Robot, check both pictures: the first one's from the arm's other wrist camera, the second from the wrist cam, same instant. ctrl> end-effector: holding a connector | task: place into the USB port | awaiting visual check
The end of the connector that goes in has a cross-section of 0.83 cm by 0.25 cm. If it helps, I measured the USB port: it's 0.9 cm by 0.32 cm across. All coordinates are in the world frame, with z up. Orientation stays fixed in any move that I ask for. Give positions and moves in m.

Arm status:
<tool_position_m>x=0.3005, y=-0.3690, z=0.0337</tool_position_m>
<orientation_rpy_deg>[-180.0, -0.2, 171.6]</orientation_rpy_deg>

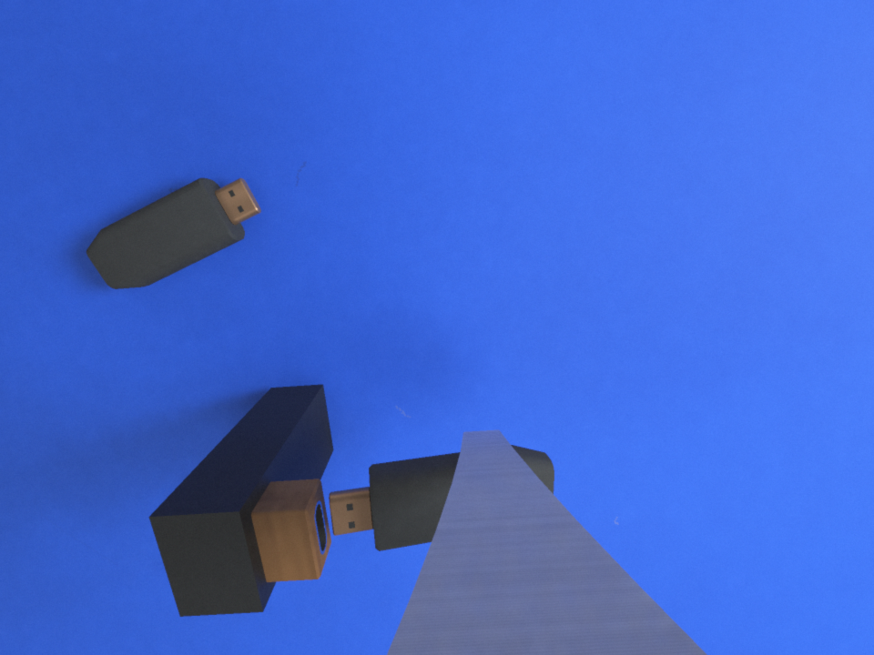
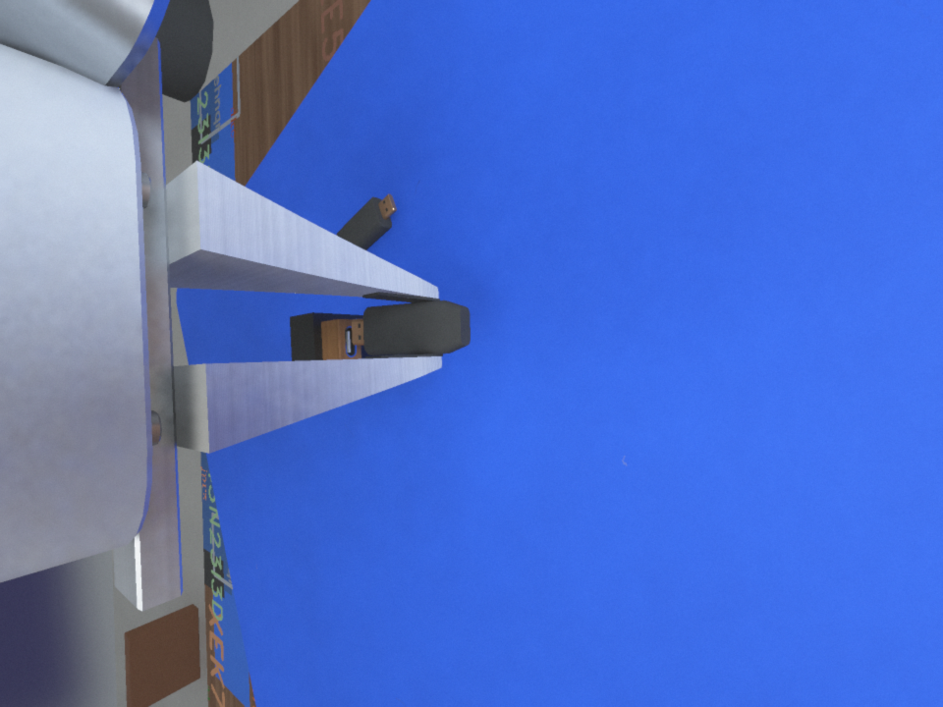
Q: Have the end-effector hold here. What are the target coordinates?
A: x=0.3005, y=-0.3690, z=0.0337
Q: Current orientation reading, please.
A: [-180.0, -0.2, 171.6]
